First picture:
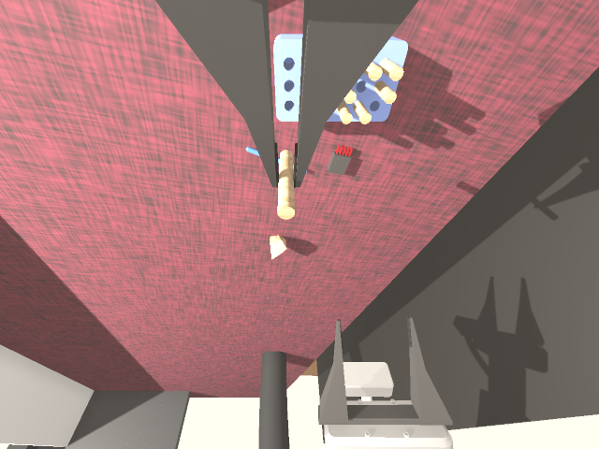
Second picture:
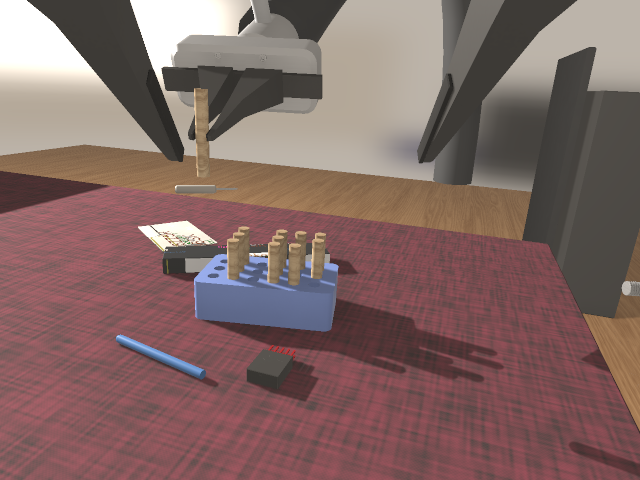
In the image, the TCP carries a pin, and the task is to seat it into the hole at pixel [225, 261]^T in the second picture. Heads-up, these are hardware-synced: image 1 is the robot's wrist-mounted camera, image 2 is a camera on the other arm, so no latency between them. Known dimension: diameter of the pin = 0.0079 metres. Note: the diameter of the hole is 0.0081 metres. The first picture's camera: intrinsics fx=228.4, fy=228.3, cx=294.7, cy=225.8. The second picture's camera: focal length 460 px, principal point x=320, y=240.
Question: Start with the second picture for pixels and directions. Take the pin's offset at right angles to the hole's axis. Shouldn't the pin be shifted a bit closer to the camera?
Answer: No

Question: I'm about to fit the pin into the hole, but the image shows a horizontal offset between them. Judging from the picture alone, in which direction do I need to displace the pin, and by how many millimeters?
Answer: Right, 13 mm.
